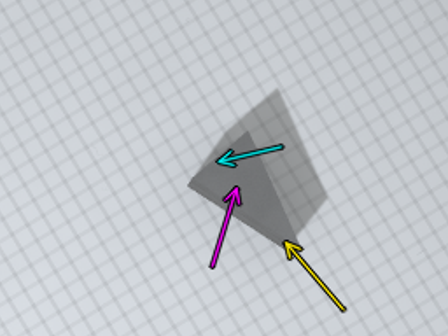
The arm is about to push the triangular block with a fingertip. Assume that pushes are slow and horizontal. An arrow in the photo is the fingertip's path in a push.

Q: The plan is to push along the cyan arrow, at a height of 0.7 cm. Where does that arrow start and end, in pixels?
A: From (281, 146) to (219, 161)

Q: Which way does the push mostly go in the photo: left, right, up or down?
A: left

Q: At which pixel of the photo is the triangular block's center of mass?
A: (241, 189)

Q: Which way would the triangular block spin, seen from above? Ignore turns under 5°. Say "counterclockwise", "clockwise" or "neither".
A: counterclockwise
